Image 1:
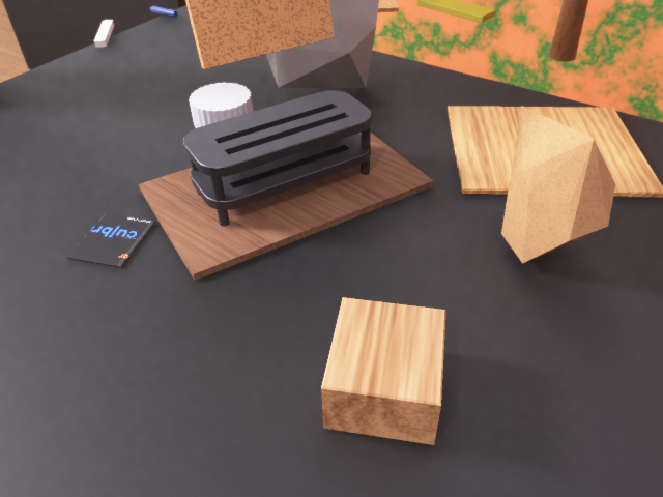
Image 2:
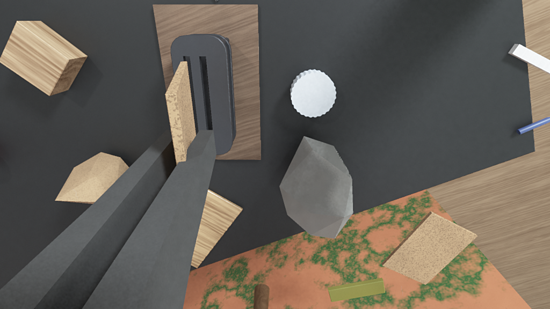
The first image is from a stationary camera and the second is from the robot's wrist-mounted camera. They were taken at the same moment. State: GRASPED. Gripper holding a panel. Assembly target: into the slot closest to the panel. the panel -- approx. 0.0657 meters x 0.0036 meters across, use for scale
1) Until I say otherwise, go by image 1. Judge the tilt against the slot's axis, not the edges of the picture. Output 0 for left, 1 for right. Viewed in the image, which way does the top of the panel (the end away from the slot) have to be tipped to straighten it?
1

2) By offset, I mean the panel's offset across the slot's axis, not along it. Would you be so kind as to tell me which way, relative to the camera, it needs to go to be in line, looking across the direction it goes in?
Away from the camera

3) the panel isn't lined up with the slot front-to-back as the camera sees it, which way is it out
forward, toward the camera

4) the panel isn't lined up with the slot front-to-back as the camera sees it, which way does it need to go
back, away from the camera

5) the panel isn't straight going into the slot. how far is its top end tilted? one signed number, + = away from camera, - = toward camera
+13°
